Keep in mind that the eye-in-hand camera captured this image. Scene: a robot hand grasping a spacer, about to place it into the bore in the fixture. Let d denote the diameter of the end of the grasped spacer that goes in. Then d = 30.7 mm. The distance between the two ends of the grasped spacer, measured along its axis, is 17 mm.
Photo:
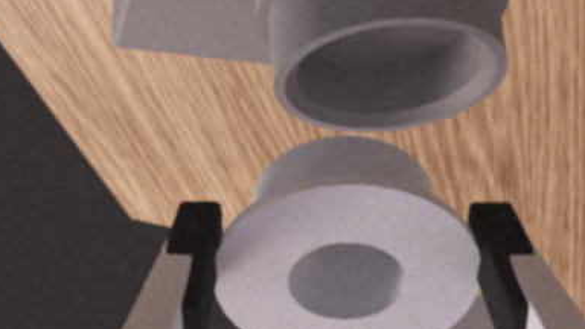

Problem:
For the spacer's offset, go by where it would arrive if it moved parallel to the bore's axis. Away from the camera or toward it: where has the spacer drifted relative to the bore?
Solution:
Away from it
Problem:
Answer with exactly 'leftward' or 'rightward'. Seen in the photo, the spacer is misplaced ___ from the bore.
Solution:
leftward
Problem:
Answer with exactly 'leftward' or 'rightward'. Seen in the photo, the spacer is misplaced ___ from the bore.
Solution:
leftward
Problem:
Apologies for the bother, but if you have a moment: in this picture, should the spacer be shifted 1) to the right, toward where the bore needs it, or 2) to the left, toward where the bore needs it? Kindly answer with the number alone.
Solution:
1
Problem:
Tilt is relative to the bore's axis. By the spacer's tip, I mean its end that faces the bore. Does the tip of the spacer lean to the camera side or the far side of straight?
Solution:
It leans to the far side, by 26°.
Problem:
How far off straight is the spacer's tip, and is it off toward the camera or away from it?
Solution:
26°, away from the camera
